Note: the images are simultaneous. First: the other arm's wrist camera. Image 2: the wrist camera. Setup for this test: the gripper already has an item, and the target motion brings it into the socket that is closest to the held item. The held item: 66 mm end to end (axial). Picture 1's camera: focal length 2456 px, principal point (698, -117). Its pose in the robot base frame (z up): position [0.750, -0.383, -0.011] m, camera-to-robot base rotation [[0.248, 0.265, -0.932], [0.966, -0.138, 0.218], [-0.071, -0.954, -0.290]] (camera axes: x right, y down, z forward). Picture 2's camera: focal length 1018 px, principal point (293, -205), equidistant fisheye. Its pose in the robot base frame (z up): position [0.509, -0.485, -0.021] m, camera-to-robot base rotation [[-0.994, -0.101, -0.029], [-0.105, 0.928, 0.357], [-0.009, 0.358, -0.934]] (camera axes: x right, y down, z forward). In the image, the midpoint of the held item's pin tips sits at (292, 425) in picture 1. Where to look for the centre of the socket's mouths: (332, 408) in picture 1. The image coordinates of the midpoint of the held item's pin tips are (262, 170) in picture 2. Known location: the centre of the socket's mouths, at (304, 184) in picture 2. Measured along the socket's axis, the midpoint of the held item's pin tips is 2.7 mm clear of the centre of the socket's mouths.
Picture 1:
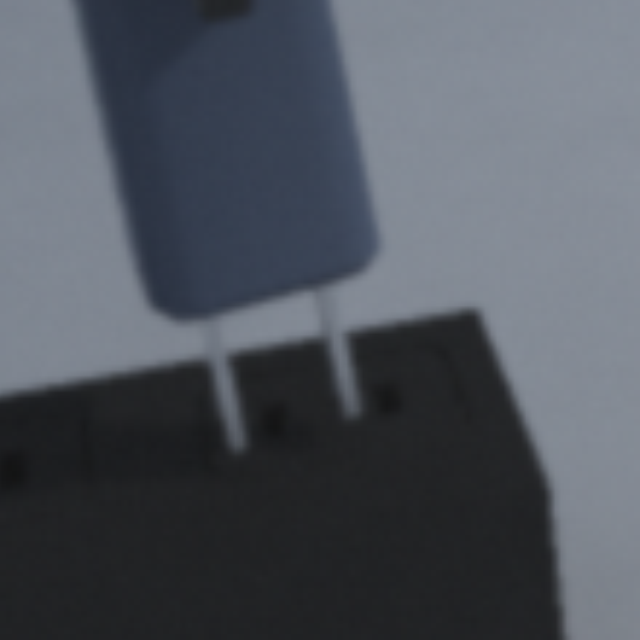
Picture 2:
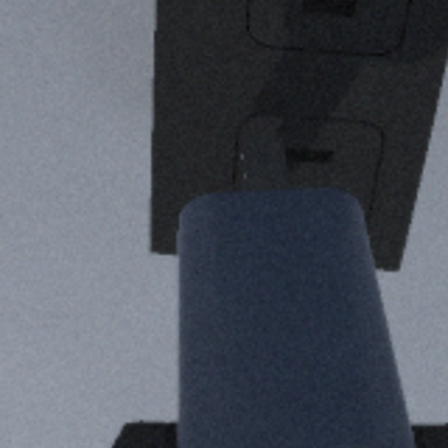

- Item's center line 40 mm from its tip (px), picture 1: (217, 81)
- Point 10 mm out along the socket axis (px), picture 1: (321, 329)
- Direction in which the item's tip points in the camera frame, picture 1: [0.16, 0.96, 0.22]
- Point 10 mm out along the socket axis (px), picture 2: (304, 227)
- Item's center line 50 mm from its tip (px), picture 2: (289, 417)
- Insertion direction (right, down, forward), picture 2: [0.01, -0.36, 0.93]
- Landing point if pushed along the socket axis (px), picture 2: (263, 159)
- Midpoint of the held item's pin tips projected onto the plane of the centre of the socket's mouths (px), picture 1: (295, 447)

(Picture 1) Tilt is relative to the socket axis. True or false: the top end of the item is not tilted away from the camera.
False

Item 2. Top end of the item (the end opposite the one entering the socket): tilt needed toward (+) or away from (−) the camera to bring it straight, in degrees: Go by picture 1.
5°

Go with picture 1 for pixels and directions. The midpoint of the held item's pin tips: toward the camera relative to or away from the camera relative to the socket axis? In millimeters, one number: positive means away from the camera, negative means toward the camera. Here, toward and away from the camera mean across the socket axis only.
-7.4

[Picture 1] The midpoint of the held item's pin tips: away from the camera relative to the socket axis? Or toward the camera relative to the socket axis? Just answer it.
Toward

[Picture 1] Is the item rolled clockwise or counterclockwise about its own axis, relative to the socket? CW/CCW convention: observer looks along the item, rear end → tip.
Counterclockwise

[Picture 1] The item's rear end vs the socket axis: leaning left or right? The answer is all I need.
Left

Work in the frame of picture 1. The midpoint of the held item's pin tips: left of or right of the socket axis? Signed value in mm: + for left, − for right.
4.5

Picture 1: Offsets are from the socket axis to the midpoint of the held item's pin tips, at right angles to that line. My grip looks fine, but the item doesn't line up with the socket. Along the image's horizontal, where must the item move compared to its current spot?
To the right of it.

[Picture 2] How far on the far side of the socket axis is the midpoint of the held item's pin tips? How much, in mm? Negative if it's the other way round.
-5.4

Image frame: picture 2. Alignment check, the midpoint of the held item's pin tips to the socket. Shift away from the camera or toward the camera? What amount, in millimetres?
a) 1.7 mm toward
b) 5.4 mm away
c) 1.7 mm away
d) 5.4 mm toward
b
